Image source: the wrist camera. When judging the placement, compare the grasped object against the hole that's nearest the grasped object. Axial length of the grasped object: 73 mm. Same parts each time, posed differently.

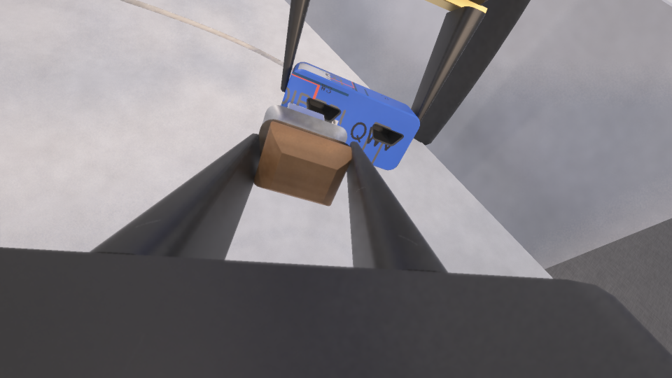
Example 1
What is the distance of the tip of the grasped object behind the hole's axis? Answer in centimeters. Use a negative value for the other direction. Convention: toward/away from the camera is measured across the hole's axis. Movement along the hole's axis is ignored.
-0.5
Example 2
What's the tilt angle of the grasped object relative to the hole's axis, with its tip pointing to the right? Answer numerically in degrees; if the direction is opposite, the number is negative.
-2
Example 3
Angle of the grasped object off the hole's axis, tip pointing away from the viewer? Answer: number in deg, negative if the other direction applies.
-1
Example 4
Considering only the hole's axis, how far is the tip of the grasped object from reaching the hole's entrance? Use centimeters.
2.5 cm

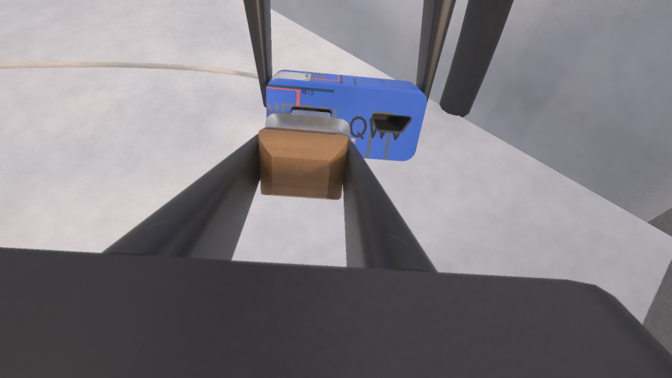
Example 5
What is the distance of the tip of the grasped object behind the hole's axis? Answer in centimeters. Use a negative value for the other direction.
0.0
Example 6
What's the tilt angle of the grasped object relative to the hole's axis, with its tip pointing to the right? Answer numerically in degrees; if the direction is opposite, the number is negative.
0
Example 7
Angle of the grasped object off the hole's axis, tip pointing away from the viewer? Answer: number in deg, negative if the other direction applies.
0
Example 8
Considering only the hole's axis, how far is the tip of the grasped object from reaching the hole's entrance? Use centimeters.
0.2 cm
